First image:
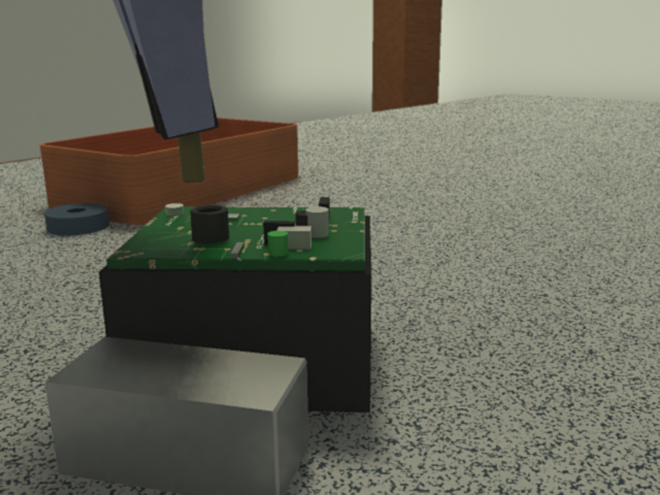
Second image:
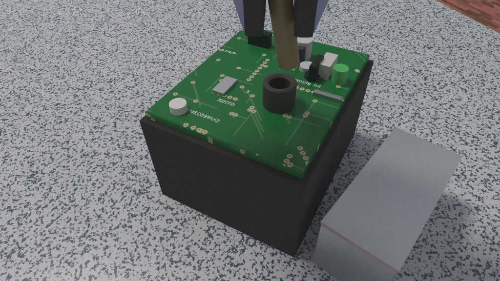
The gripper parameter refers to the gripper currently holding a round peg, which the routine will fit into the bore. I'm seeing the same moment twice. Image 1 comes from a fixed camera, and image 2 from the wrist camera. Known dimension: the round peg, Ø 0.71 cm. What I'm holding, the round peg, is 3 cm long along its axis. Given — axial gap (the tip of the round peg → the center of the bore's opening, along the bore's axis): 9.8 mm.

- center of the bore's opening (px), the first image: (208, 208)
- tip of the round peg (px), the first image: (193, 182)
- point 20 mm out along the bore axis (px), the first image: (205, 147)
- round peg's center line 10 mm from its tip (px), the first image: (190, 149)
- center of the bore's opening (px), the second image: (279, 81)
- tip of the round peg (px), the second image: (288, 65)
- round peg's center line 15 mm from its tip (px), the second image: (283, 22)
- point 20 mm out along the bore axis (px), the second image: (282, 28)
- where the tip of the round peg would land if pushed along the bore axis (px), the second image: (287, 89)
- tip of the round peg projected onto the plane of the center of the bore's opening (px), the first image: (196, 212)

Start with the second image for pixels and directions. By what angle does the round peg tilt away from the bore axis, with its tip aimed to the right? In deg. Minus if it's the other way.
+10

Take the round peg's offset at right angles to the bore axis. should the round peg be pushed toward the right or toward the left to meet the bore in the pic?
toward the left

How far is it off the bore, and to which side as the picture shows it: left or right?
2.7 mm to the right

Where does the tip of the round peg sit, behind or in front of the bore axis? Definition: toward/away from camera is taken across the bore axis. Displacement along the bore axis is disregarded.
in front

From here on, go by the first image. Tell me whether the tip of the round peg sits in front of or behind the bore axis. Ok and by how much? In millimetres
3.4 mm in front

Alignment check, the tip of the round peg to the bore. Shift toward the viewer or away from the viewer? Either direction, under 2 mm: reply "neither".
away

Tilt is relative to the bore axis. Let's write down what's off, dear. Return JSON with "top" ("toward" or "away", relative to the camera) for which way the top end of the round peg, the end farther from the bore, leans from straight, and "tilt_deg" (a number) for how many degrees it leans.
{"top": "away", "tilt_deg": 10}
